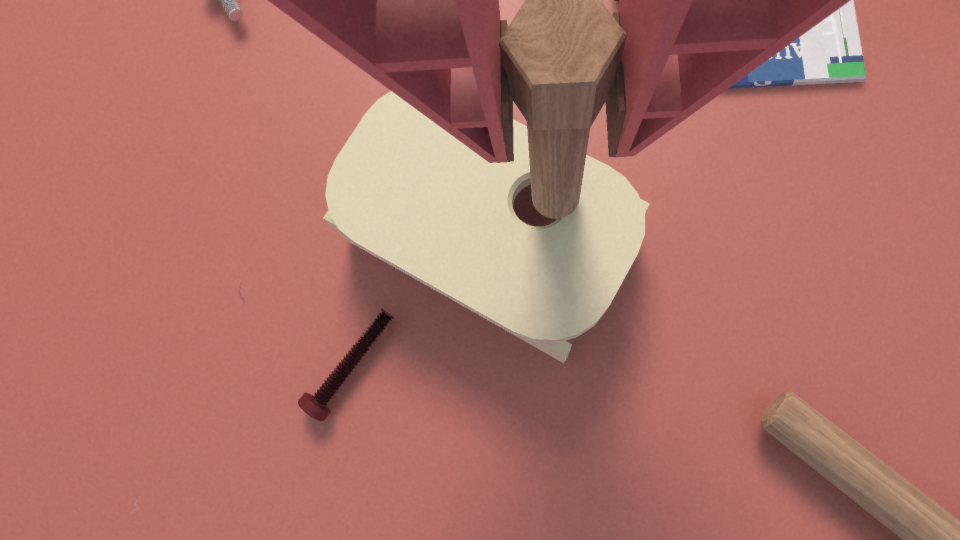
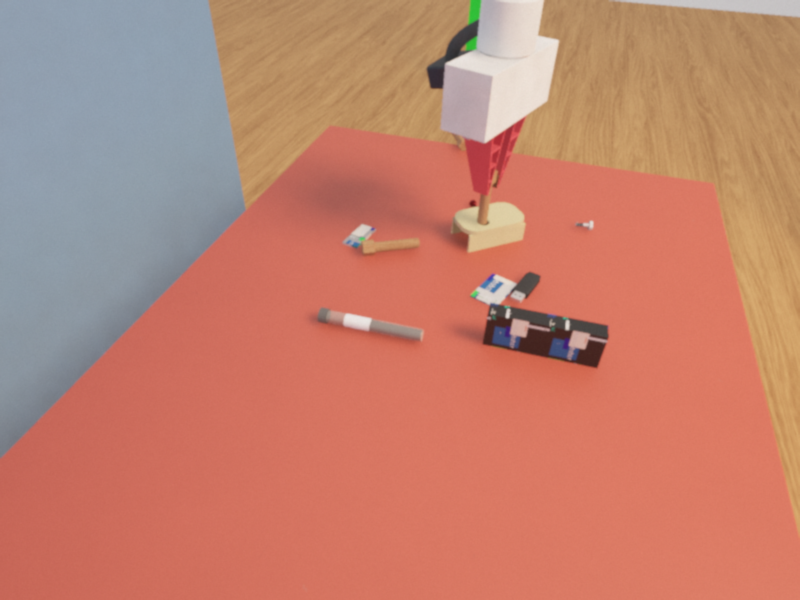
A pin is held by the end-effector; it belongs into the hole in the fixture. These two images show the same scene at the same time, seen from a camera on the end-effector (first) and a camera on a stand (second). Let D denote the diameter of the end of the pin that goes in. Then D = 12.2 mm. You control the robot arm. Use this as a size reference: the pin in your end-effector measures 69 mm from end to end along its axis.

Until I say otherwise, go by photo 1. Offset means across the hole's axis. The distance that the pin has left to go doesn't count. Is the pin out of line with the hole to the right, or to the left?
right
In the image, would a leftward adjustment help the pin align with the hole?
Yes
